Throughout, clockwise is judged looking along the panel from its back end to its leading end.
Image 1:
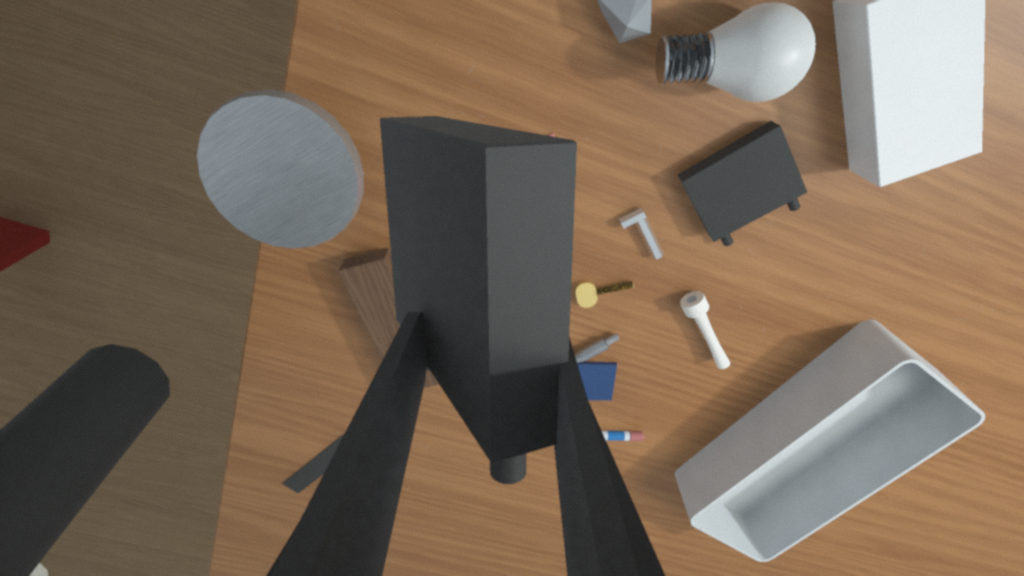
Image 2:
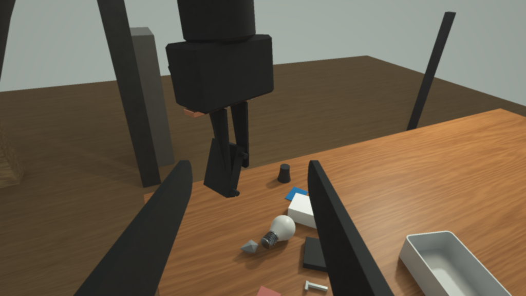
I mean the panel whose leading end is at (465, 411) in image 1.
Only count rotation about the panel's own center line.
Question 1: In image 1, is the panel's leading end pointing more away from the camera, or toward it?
away
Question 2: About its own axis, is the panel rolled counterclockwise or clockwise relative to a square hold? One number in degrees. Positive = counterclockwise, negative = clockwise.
25
